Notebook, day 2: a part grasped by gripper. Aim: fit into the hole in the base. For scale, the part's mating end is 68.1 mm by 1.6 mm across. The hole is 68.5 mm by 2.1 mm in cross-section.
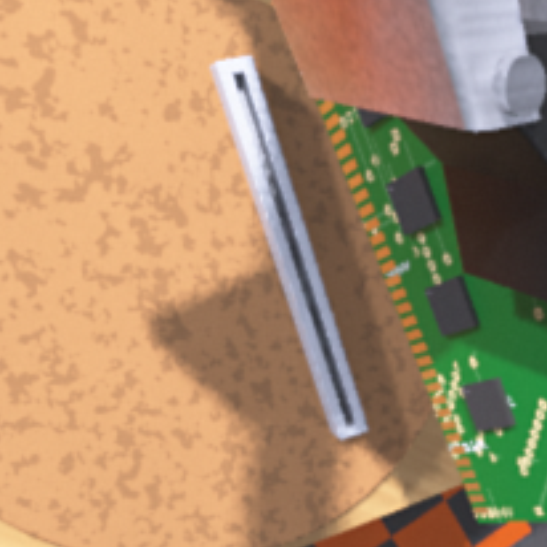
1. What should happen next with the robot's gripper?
Tilt the part's tail end 13 degrees left and 17 degrees down in the image, pivoting on its leading end. Move the part 1.5 mm up in the image. Then guide it straight in.
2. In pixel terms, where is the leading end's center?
x=400, y=309
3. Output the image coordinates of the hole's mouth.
x=300, y=265
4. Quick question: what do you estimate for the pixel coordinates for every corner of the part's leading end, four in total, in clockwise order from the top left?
x=305, y=76, x=315, y=75, x=482, y=511, x=474, y=515
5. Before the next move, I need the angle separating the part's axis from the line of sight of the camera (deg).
33 degrees
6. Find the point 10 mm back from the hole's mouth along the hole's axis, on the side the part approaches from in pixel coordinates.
x=313, y=270
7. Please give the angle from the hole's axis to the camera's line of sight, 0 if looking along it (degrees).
14 degrees
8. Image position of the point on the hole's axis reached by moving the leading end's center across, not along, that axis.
x=396, y=299
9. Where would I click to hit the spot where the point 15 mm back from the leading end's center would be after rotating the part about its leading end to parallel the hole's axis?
x=438, y=324
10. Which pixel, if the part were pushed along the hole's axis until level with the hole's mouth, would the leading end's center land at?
x=303, y=273
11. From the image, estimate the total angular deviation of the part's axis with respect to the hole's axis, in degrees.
22 degrees
